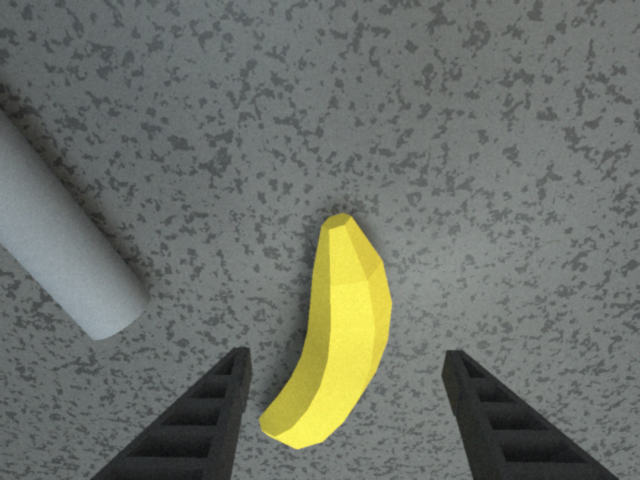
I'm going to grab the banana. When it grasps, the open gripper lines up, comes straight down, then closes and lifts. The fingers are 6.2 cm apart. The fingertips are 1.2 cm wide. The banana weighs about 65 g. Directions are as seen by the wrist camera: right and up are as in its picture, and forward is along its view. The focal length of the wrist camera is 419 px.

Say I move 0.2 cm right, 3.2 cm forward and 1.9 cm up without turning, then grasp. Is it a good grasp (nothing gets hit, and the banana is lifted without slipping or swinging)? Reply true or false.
true

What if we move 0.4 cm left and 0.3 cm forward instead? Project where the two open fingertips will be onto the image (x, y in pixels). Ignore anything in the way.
(240, 357) and (427, 359)

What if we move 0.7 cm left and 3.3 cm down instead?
(231, 461) and (423, 464)

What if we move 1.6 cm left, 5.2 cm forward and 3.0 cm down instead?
(235, 393) and (374, 395)

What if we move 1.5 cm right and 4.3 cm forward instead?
(303, 331) and (449, 333)
